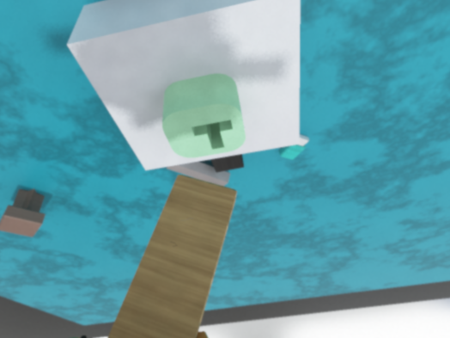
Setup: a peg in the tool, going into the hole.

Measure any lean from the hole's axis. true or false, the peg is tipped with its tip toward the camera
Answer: true
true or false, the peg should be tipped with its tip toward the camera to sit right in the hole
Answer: false
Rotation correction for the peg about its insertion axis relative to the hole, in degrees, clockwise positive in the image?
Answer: -13
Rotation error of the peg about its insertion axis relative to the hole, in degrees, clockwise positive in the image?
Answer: +13
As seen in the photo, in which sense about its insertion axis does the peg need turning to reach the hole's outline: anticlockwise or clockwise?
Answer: anticlockwise
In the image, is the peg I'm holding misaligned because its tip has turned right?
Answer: Yes
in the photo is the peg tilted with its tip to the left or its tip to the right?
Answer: right
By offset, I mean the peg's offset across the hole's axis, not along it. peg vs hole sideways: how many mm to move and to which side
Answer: 5 mm, right
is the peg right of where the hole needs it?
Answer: no
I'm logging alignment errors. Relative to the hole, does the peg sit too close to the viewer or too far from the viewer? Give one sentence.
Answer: It sits too close to the viewer.
